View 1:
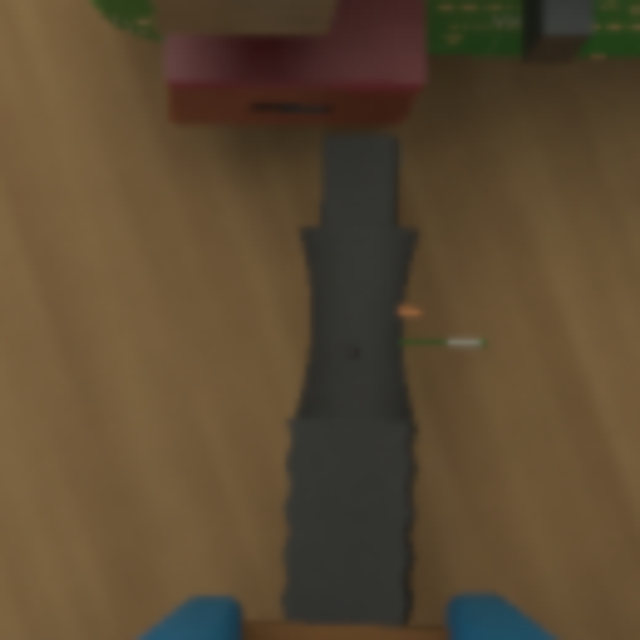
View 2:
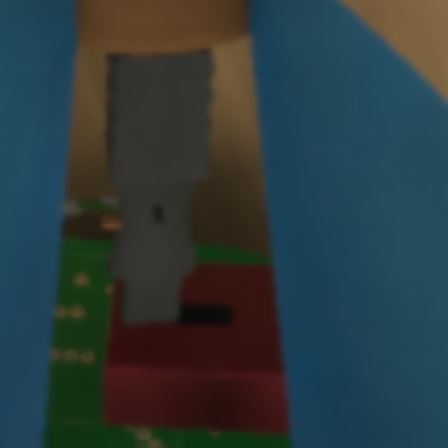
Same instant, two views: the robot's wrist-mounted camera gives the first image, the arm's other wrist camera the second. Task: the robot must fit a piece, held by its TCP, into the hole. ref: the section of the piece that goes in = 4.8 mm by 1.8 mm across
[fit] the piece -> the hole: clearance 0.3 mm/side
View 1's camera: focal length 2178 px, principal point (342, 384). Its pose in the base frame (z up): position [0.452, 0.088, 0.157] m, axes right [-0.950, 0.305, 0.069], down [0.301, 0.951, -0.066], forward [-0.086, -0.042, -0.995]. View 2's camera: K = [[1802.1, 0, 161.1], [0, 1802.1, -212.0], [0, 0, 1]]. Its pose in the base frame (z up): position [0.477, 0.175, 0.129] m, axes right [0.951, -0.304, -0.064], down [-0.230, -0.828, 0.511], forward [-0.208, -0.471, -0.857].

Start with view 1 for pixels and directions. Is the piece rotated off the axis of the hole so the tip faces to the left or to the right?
right

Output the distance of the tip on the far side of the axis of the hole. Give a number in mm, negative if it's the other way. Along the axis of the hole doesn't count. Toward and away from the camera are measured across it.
-2.1

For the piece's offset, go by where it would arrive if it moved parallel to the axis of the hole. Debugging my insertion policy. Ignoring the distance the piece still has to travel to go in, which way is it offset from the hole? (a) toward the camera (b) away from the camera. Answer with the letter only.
a

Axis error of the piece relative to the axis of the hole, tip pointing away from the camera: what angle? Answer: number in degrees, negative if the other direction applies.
1

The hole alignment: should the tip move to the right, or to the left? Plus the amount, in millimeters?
left, 4.4 mm

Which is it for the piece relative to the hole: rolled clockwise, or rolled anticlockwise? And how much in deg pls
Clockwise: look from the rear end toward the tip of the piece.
anticlockwise, 11 degrees
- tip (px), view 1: (362, 137)
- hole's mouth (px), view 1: (291, 108)
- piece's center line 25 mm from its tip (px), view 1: (350, 539)
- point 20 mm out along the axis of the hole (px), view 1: (292, 423)
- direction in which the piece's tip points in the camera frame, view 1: [0.03, -1.00, 0.08]
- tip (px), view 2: (149, 314)
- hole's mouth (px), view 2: (202, 314)
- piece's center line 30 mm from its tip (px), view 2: (160, 32)
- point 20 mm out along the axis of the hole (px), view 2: (204, 135)
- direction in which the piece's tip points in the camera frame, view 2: [-0.03, 0.85, 0.52]
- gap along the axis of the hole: 2.3 mm
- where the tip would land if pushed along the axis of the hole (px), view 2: (150, 333)
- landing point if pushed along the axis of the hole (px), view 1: (361, 101)

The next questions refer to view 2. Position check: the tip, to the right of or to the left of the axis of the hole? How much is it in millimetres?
left, 4.4 mm

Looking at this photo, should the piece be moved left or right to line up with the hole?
It should be moved right.

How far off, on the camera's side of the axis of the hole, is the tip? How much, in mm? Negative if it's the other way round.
2.1
